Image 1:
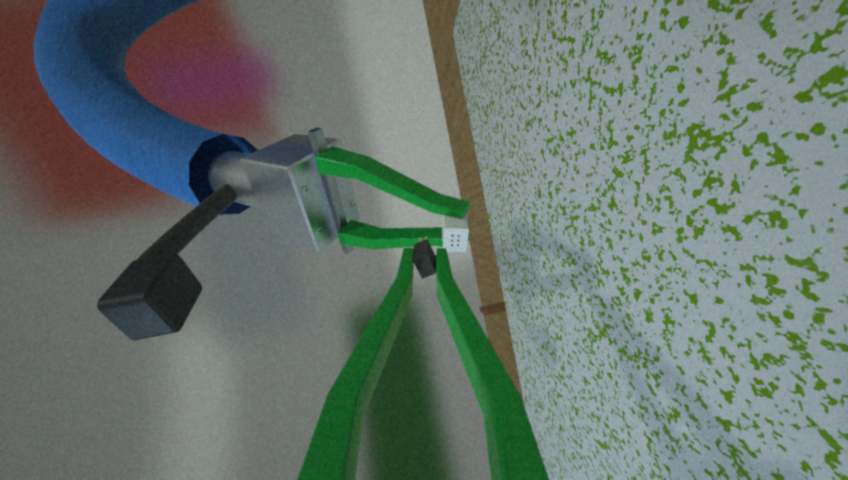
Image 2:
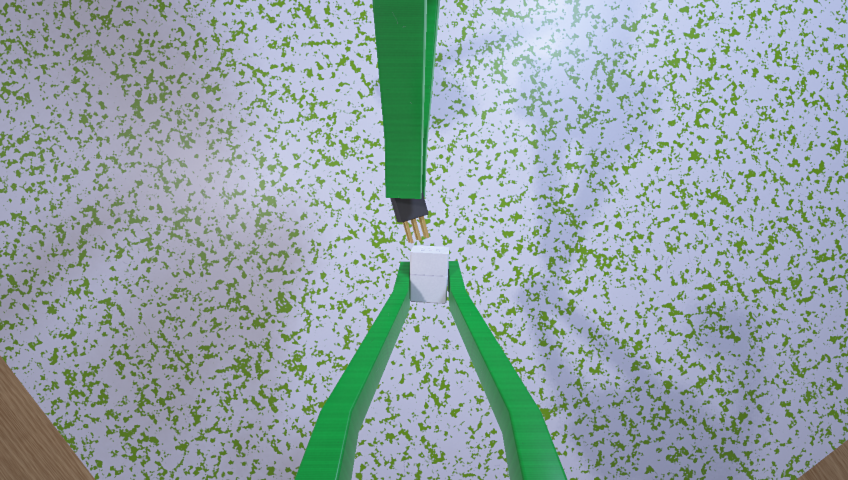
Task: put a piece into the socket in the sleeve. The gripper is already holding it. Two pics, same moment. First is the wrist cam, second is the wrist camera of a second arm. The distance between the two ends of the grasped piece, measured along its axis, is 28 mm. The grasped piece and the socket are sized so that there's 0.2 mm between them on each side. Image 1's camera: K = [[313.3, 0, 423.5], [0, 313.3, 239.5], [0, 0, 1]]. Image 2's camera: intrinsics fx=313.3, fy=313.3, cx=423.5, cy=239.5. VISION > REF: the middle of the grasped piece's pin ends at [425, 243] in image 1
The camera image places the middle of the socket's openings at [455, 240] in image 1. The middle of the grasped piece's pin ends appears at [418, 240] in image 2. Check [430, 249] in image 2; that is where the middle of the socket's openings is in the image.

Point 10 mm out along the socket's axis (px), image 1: [456, 252]
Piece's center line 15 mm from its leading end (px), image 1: [424, 255]
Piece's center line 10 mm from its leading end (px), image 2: [412, 216]
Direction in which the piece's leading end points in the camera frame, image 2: [0.27, 0.95, 0.16]
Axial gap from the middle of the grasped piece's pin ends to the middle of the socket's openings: 7.9 mm
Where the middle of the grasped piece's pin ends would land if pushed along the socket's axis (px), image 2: [418, 258]
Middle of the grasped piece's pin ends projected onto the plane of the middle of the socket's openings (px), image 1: [425, 234]
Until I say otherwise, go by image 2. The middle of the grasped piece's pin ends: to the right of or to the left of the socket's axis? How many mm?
5.1 mm left
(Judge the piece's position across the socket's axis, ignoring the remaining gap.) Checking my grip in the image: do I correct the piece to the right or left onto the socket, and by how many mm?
Right, 5.1 mm
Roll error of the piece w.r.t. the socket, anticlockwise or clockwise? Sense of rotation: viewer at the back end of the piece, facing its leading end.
Anticlockwise
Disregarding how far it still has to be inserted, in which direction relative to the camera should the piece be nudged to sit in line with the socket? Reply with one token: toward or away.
away
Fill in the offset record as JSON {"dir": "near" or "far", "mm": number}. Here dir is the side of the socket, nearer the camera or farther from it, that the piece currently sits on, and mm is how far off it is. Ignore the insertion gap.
{"dir": "near", "mm": 16.9}
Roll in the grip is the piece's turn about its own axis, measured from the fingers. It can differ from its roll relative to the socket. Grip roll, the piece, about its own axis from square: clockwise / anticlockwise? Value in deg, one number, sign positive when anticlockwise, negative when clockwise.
24.5
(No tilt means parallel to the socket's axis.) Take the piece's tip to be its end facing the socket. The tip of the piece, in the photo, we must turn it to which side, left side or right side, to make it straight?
left
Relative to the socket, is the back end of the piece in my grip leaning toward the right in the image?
No
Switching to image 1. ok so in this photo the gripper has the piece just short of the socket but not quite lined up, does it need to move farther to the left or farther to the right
farther to the right
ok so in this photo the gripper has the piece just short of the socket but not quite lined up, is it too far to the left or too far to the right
too far to the left
